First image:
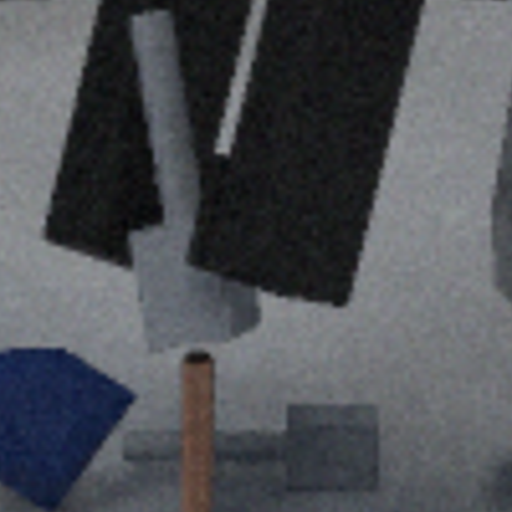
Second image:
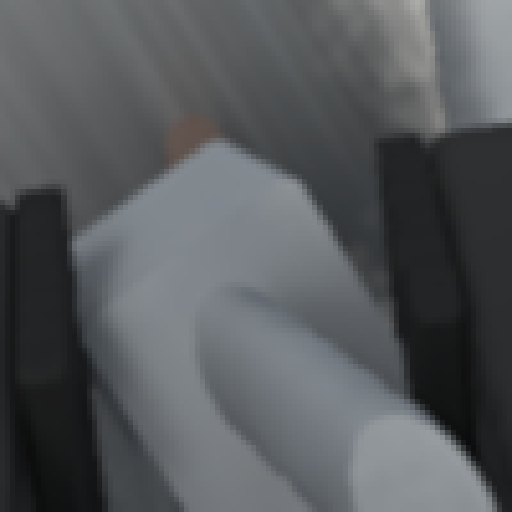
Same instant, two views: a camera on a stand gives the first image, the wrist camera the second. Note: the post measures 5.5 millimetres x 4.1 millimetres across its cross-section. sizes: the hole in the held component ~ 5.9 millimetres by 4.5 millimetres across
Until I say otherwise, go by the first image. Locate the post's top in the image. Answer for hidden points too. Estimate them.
[197, 352]

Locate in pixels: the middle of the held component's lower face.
[206, 337]

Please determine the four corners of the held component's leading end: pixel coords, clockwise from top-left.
[146, 352], [178, 336], [264, 323], [234, 339]

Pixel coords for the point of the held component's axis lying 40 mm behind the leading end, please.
[155, 48]

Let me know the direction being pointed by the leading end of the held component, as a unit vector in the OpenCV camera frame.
[0.18, 0.96, 0.19]

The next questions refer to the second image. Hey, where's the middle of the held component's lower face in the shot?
[193, 313]

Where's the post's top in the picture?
[212, 292]

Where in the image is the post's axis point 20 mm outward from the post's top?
[221, 394]

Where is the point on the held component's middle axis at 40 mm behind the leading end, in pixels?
[395, 487]

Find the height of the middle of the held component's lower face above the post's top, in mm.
2.2 mm

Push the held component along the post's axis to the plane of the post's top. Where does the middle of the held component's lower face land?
[192, 303]

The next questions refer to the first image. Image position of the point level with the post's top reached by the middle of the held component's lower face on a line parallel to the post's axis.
[206, 353]

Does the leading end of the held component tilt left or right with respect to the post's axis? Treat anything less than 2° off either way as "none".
Right

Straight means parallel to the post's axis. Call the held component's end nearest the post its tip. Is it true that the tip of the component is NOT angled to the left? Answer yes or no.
yes

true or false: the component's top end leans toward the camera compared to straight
false

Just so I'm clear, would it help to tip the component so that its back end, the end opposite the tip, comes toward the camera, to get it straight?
Yes

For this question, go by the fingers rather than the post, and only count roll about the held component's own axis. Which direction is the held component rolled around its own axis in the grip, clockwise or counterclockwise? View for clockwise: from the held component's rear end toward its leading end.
Counterclockwise

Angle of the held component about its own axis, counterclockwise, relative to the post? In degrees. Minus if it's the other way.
0

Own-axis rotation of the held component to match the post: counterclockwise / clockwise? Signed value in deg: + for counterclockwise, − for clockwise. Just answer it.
0

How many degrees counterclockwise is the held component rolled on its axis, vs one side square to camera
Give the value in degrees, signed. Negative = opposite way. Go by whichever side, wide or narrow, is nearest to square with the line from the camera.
-19

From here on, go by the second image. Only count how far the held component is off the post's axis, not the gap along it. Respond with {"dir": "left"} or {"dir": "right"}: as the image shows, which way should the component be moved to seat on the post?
{"dir": "right"}

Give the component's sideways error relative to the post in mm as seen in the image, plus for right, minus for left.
-1.1 mm
